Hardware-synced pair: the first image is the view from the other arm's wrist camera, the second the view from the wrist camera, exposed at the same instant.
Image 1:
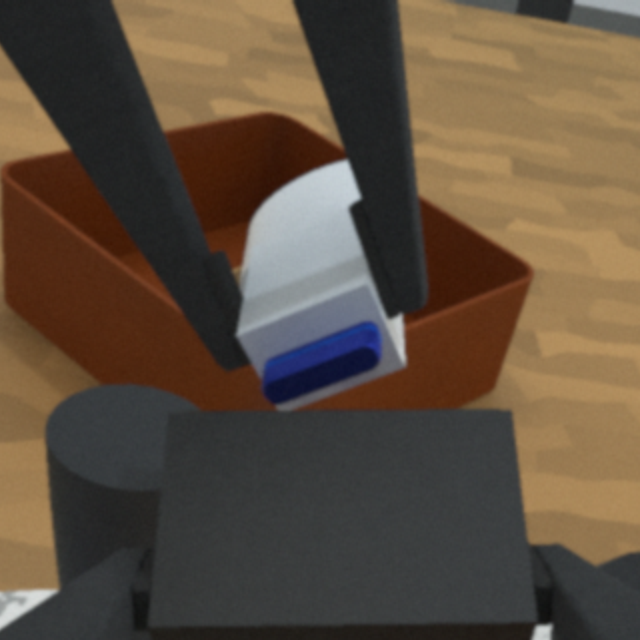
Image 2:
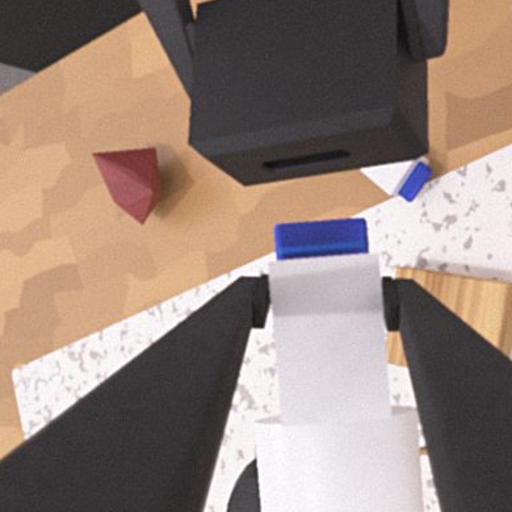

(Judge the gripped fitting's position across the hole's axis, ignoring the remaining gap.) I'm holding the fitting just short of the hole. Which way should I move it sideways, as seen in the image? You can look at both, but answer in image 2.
Left.
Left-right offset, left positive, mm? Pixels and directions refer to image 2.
-3.2 mm
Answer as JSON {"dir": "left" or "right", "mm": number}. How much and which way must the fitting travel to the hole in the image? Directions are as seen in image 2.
{"dir": "left", "mm": 3.2}
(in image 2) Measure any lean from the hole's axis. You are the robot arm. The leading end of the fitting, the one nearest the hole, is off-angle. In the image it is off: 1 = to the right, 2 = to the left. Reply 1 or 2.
2
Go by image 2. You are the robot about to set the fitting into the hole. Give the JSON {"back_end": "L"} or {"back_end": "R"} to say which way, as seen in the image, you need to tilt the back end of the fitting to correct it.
{"back_end": "L"}
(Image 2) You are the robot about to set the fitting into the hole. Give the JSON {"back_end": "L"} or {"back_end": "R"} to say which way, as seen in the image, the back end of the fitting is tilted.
{"back_end": "R"}
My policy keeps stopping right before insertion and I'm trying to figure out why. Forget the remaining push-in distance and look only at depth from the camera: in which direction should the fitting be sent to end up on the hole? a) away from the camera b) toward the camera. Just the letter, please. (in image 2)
a
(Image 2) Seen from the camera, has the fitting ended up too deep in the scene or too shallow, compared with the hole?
Too shallow
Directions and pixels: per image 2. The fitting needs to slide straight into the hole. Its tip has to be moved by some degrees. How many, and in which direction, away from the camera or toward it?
16 degrees, away from the camera.
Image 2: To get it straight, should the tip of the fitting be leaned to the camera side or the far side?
Lean it 16° to the far side.
